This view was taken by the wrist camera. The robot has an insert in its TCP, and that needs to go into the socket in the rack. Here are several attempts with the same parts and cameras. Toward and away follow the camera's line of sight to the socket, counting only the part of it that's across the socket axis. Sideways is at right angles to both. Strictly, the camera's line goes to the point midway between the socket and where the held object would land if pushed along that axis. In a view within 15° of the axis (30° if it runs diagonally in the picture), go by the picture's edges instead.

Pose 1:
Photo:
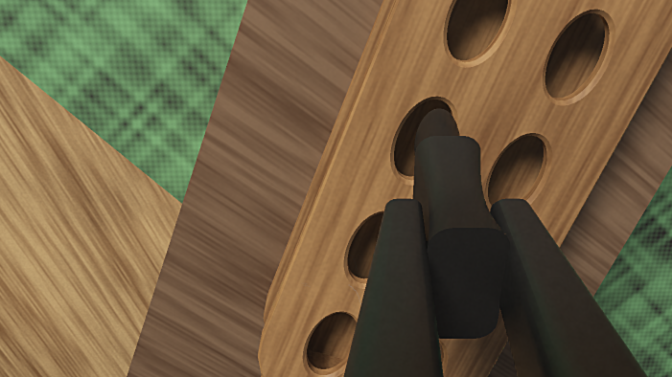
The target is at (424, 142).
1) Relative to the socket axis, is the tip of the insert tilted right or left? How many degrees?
right, 9 degrees

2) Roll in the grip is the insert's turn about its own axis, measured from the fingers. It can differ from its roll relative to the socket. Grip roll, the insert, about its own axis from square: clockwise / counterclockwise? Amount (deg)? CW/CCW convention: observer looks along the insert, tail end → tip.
0 degrees

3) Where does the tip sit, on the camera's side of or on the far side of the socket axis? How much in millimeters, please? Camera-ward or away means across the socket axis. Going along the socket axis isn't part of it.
camera's side, 0.7 mm

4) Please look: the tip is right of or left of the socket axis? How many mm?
right, 1.7 mm

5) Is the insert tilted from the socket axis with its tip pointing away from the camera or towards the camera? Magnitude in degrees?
towards, 8 degrees

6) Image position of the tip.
(436, 143)

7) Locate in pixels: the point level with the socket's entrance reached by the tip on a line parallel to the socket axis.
(431, 134)

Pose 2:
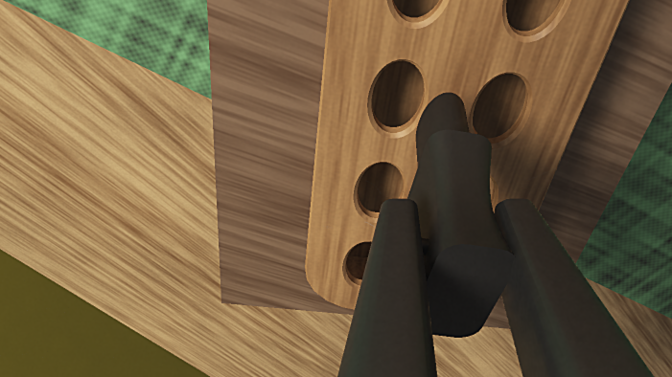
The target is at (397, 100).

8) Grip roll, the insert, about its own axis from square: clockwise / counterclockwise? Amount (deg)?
clockwise, 11 degrees

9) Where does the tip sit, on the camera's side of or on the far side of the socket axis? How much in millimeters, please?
camera's side, 1.6 mm

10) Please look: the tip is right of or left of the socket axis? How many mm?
right, 6.7 mm

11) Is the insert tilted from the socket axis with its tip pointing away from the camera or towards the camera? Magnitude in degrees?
towards, 1 degree

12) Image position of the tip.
(439, 124)

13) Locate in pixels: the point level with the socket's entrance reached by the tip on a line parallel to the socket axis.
(435, 89)

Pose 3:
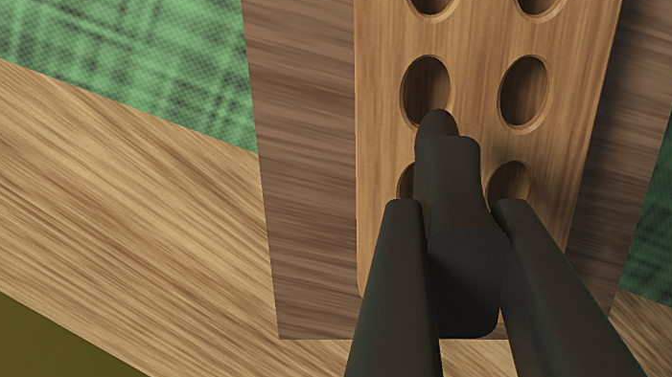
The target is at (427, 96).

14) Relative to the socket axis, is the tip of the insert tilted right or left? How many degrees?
0 degrees

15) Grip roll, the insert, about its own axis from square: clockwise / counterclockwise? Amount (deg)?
0 degrees

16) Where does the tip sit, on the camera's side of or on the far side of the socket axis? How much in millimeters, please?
0.0 mm

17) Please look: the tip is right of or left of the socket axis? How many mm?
0.0 mm

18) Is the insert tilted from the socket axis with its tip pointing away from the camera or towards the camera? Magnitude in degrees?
0 degrees

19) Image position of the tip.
(436, 143)

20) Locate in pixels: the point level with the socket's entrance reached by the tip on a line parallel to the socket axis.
(427, 96)

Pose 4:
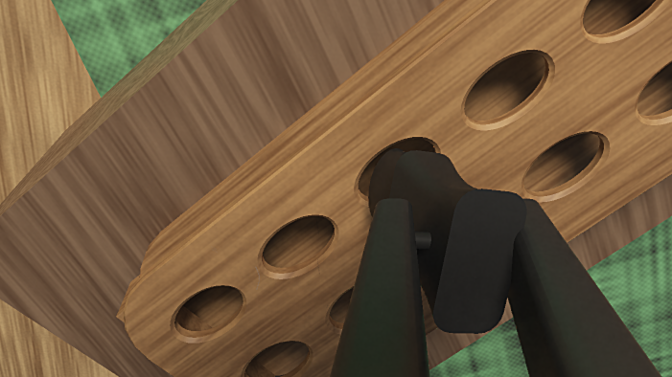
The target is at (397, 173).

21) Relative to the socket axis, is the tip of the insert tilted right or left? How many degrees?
left, 14 degrees

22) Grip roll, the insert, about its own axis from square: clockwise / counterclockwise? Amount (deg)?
clockwise, 10 degrees

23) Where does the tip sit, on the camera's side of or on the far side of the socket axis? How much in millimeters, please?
far side, 1.0 mm

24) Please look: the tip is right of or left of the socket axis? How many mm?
left, 1.9 mm

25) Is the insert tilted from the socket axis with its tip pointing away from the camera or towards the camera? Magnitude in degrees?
away, 10 degrees

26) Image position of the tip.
(389, 186)

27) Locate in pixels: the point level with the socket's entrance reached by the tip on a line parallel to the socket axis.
(387, 181)

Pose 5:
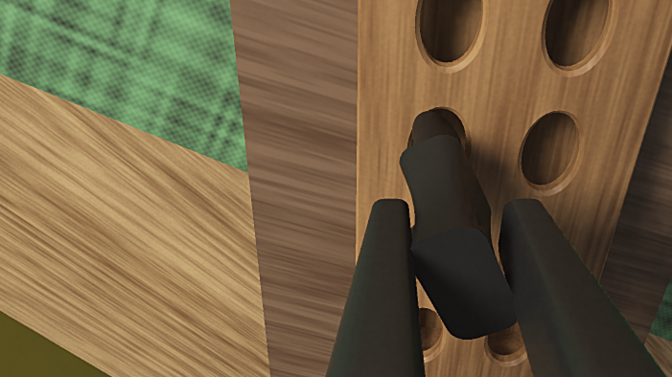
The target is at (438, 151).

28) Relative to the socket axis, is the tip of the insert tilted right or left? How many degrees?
left, 2 degrees

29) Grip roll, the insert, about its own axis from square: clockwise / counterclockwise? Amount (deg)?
counterclockwise, 25 degrees

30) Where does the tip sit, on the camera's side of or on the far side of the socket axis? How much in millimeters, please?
camera's side, 1.8 mm

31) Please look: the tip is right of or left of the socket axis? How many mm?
0.0 mm

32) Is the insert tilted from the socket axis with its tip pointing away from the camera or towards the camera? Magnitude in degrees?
0 degrees

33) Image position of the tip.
(437, 143)

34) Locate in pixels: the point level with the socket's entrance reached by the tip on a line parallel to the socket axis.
(437, 142)

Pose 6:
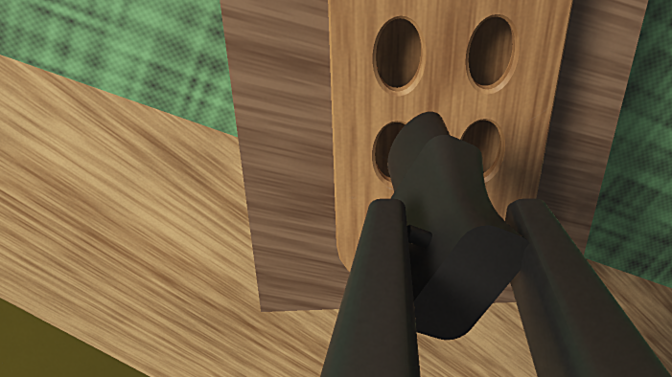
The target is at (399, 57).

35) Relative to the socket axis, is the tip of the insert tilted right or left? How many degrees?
left, 3 degrees

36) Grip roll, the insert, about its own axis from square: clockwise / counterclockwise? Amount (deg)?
clockwise, 28 degrees

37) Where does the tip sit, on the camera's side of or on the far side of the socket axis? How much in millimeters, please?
far side, 4.2 mm

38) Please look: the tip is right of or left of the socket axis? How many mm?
left, 1.1 mm

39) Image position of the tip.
(414, 144)

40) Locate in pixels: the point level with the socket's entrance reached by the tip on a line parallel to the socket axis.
(398, 77)

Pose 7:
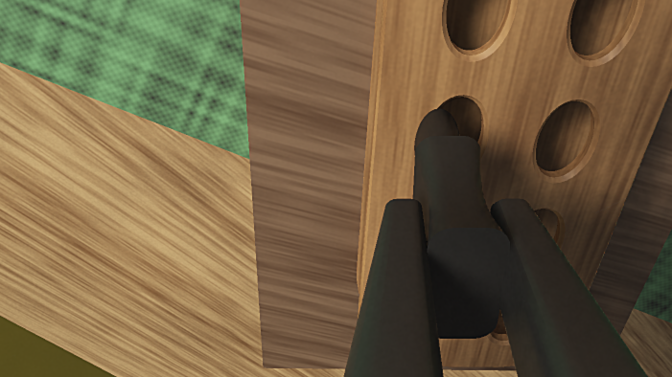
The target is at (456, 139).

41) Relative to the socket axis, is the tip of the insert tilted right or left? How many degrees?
right, 1 degree

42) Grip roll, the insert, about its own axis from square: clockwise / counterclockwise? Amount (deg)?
0 degrees

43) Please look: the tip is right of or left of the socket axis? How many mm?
left, 3.3 mm

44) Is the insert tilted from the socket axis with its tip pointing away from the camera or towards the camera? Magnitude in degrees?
away, 4 degrees

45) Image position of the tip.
(436, 143)

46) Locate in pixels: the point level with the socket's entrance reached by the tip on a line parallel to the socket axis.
(435, 141)

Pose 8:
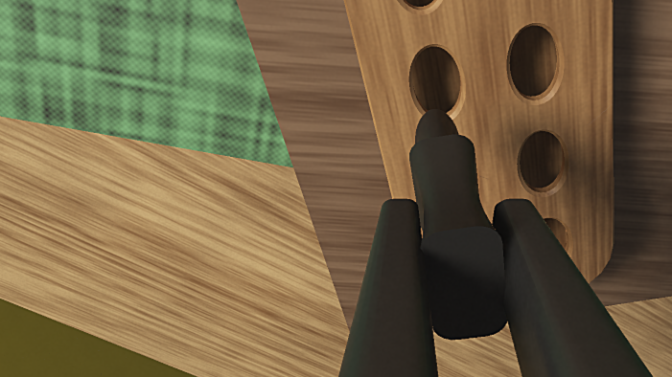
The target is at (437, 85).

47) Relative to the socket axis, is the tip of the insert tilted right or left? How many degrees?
0 degrees

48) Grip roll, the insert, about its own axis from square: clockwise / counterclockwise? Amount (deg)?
counterclockwise, 10 degrees

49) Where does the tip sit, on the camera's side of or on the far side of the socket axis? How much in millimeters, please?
far side, 0.7 mm

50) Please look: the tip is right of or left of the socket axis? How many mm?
left, 2.1 mm

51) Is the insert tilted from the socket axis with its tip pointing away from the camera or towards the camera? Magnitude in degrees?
0 degrees

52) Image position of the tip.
(437, 143)

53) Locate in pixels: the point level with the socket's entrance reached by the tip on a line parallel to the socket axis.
(427, 90)
